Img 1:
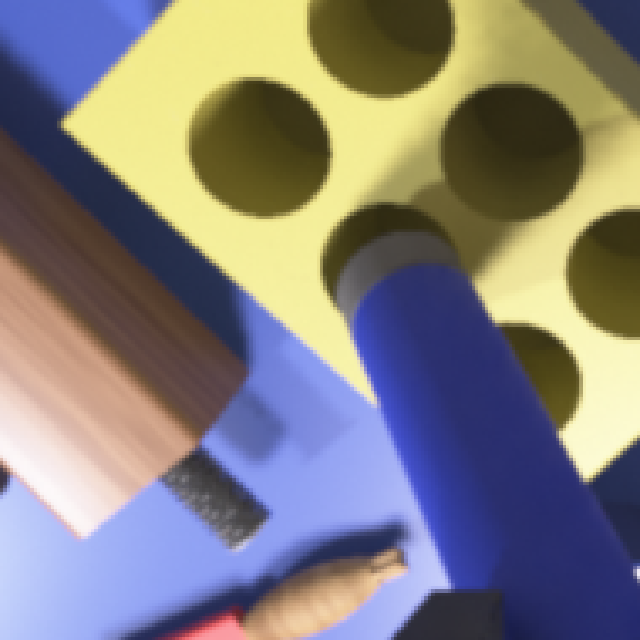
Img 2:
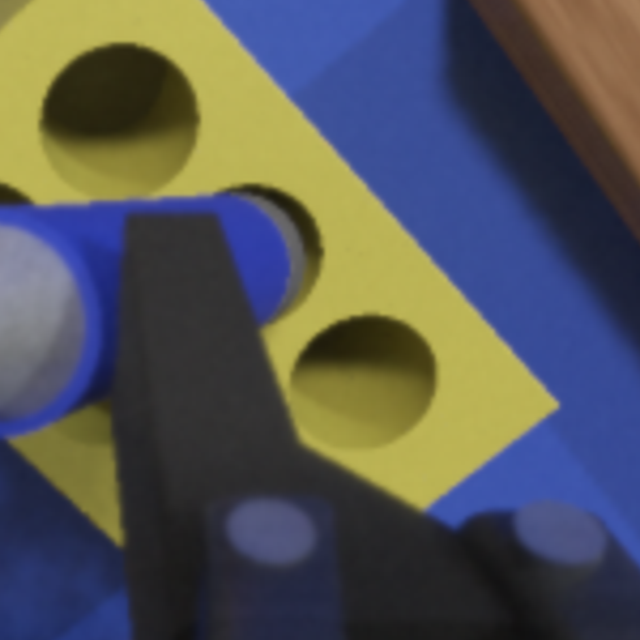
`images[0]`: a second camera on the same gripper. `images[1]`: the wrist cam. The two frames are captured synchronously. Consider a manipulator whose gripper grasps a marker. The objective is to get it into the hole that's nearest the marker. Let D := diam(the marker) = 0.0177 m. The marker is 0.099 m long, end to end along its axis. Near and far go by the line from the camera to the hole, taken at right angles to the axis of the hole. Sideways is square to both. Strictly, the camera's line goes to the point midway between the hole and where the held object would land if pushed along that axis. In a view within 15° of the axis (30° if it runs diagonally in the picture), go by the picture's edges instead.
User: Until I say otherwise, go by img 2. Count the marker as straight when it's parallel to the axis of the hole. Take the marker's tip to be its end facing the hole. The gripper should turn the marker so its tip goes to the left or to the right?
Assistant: So the tip goes to the left.

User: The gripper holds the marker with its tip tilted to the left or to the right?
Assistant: The tip is tilted to the right.

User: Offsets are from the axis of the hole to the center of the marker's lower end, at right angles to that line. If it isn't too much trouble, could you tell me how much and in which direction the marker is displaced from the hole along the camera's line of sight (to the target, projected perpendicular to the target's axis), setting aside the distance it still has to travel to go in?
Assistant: 2 mm toward the camera

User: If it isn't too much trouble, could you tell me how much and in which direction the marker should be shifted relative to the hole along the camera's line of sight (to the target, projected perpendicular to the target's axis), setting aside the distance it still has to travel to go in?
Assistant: 2 mm away from the camera

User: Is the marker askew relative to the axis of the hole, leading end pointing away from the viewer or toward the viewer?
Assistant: away

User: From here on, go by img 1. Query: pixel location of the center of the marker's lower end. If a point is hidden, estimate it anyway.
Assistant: [399, 283]

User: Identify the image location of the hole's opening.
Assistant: [390, 270]

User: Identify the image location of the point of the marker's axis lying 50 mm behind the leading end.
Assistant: [513, 520]

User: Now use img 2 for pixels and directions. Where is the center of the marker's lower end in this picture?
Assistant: [236, 263]

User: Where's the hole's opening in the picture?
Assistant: [246, 259]

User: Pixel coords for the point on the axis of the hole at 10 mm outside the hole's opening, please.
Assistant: [259, 284]

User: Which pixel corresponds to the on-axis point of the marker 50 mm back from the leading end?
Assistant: [107, 295]

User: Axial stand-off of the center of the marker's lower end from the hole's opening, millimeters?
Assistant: 4 mm

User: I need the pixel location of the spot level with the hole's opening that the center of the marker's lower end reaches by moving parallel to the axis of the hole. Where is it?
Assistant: [231, 254]

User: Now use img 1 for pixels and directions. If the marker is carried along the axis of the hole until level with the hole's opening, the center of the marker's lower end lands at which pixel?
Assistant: [404, 274]

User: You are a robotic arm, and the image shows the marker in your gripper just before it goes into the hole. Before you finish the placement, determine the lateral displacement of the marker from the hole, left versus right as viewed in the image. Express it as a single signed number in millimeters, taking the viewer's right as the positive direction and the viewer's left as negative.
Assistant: +2 mm

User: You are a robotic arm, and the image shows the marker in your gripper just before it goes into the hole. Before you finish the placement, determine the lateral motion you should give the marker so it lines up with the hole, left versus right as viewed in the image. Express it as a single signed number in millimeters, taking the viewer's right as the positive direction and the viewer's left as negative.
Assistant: -2 mm
